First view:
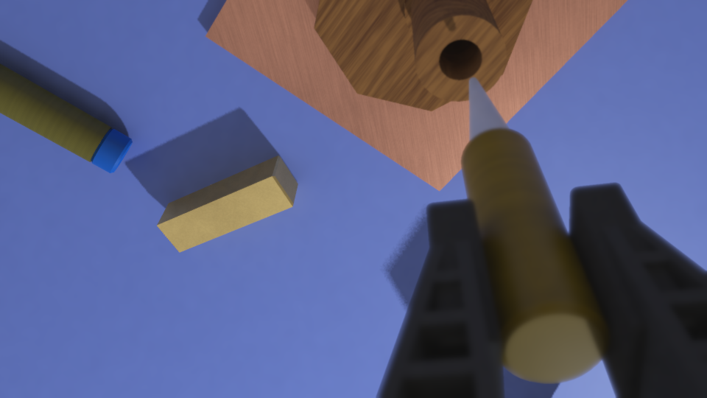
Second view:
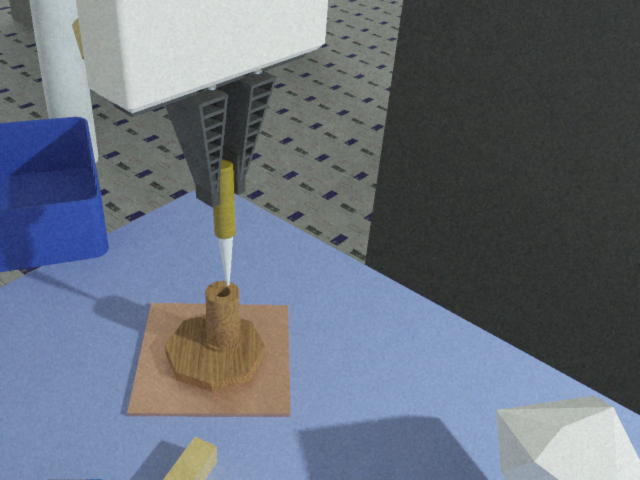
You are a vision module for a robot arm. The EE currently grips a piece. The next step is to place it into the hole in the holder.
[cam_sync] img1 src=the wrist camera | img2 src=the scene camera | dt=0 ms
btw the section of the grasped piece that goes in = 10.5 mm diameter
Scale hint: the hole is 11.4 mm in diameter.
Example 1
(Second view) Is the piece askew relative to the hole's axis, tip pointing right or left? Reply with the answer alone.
right

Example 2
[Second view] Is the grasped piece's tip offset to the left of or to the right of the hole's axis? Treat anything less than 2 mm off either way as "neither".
right

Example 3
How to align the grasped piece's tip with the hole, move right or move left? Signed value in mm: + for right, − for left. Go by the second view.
-3.9

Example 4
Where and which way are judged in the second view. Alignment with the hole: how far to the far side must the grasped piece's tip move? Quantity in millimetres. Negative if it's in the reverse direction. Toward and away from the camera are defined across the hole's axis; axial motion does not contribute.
0.8

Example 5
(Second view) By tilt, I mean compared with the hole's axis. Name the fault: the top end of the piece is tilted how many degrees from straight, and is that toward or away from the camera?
2 degrees away from the camera

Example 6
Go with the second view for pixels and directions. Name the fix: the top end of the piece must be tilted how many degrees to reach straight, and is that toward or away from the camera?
2 degrees toward the camera
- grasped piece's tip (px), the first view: (473, 81)
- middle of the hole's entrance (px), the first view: (460, 60)
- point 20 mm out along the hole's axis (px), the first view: (468, 91)
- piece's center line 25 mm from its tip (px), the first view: (485, 121)
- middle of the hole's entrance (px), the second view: (222, 291)
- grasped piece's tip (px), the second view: (227, 284)
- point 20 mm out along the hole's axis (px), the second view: (222, 269)
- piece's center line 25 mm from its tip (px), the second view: (226, 255)
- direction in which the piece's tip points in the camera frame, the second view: [-0.04, 0.82, 0.57]
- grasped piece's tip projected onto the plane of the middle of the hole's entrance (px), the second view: (228, 292)
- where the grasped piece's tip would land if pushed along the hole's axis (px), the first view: (470, 70)

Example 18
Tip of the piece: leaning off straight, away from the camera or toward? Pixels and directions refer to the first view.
Away

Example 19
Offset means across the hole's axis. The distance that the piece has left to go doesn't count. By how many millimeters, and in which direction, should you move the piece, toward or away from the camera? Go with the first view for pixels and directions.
3.5 mm toward the camera

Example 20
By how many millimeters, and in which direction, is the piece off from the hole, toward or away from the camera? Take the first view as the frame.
3.5 mm away from the camera
